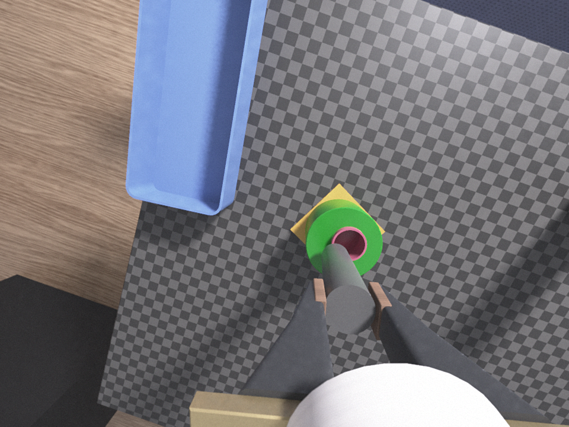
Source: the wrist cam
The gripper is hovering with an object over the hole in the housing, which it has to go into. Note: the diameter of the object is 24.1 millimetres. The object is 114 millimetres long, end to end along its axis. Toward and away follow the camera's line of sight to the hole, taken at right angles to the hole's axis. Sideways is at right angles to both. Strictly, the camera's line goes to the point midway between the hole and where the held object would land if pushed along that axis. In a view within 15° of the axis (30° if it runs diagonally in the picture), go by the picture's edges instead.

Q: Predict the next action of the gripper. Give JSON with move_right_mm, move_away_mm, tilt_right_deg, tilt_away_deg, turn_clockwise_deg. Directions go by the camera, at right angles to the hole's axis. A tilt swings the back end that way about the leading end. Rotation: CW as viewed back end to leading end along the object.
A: {"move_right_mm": 16.0, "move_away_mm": -3.0, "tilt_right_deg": 0, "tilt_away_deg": 9, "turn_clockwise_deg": 0}
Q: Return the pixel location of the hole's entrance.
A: [349, 245]
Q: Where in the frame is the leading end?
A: [334, 256]
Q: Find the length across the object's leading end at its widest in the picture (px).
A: 27
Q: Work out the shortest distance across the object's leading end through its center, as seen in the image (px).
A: 26
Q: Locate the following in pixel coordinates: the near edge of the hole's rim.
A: [343, 231]
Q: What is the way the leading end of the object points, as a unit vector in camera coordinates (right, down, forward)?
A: [0.13, -0.06, 0.99]
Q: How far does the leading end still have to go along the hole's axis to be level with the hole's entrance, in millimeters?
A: Unclear at this size: about 0 to 27 mm. A closer look would help.
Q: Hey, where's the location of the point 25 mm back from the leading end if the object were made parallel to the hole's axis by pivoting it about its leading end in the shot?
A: [338, 268]
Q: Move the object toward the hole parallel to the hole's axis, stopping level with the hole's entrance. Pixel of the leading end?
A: [334, 254]
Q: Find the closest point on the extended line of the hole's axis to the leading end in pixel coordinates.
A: [350, 247]
